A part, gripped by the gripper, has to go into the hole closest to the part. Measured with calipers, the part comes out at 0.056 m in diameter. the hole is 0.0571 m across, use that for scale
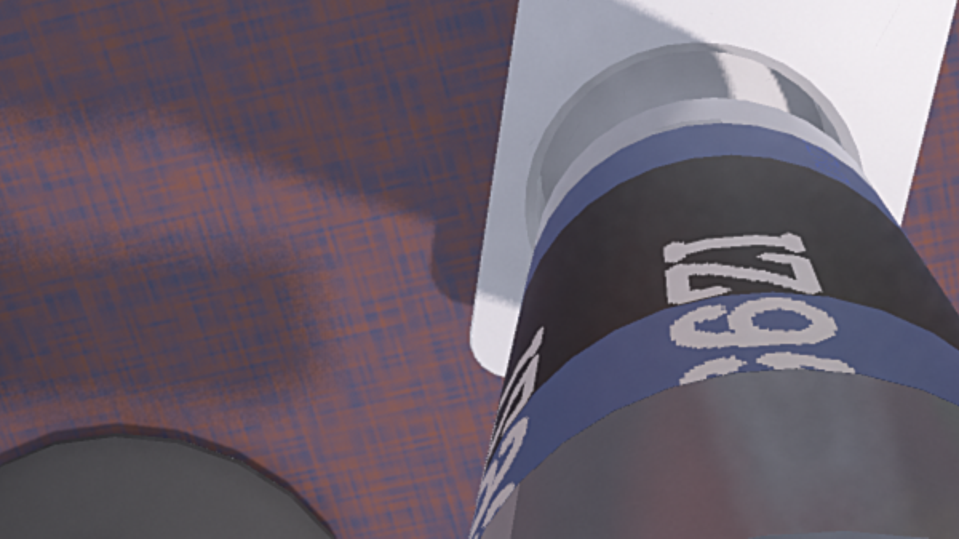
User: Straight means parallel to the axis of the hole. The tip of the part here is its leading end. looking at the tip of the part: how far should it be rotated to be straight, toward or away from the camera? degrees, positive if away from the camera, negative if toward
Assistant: -2°
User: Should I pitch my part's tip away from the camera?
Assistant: No.
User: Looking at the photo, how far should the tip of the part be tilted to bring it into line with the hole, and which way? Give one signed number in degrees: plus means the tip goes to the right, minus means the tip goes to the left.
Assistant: -2°
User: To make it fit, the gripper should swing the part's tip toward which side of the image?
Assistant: Left
